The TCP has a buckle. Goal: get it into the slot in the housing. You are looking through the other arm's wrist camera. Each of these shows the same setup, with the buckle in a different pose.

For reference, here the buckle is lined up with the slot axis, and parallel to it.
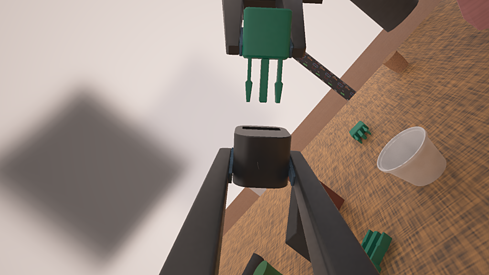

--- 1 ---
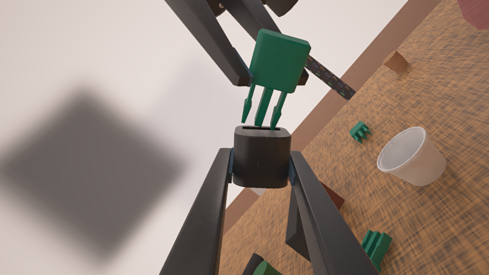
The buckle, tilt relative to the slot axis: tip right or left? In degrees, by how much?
13° left
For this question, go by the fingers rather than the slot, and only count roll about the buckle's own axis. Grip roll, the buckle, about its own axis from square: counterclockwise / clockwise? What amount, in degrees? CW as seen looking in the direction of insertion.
28° clockwise
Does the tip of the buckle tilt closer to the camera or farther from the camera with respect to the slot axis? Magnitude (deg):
22° farther
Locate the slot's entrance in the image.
(261, 128)

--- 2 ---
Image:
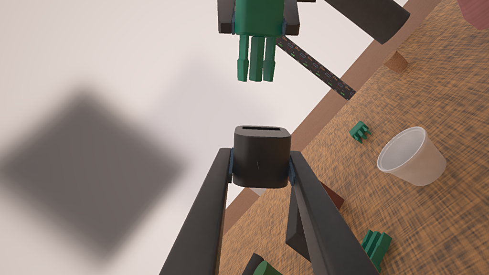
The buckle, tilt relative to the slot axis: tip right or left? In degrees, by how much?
1° left
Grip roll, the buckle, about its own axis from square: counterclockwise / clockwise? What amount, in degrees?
27° counterclockwise
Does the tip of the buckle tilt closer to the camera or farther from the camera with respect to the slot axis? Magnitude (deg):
5° farther
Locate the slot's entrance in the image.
(261, 128)

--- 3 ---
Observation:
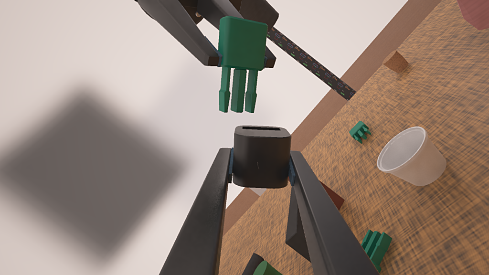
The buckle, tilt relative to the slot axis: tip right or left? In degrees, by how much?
3° left
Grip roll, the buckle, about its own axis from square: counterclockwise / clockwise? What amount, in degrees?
0°
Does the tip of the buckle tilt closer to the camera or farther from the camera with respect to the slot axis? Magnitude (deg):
1° farther
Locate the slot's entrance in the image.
(261, 128)

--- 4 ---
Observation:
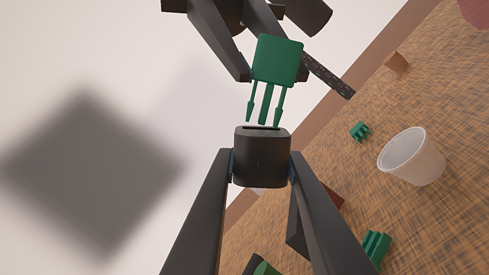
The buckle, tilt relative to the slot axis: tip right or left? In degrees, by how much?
10° left
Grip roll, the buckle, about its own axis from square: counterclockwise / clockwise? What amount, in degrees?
19° clockwise
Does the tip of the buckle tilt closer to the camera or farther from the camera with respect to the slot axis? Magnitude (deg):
1° closer
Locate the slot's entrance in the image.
(261, 128)

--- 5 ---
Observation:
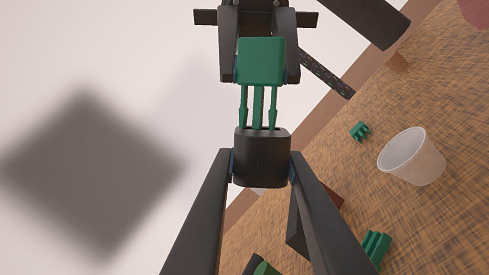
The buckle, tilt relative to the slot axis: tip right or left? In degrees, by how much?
0°
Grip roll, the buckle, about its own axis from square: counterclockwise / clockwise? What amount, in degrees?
16° clockwise
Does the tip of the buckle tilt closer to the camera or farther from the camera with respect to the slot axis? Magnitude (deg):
4° closer
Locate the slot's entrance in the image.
(261, 128)

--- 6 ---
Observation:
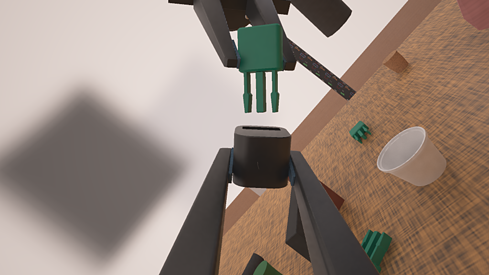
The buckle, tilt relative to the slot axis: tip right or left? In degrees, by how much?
4° right
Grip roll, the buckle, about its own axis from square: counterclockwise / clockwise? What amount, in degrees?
31° clockwise
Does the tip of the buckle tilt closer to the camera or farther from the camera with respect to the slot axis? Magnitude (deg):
4° closer
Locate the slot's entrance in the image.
(261, 128)

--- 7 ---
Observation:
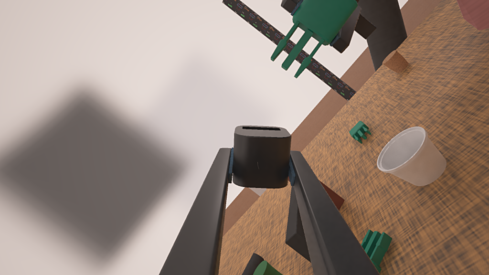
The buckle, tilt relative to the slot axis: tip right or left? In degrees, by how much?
33° left
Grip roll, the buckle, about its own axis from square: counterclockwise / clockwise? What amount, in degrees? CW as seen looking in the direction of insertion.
7° clockwise
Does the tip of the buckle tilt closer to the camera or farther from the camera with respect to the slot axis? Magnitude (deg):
5° closer
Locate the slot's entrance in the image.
(261, 128)
